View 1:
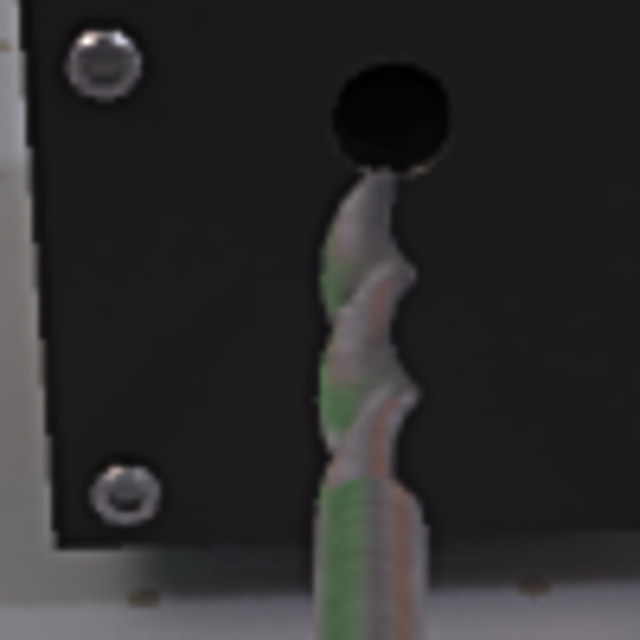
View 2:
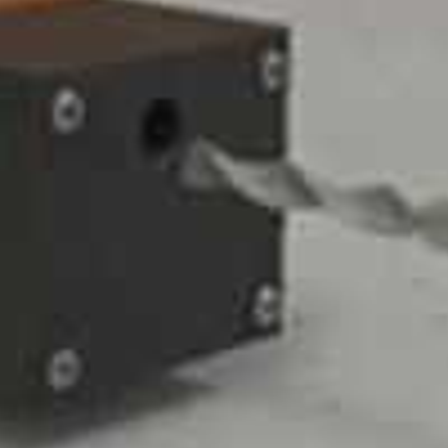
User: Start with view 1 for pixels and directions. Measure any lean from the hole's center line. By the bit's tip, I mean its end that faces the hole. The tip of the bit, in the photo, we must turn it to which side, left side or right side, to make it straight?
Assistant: left
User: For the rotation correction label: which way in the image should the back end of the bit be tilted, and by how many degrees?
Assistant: Right, 4°
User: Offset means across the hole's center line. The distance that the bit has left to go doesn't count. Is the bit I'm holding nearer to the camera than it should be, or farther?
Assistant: It's farther than it should be.
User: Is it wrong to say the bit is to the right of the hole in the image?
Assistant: Yes
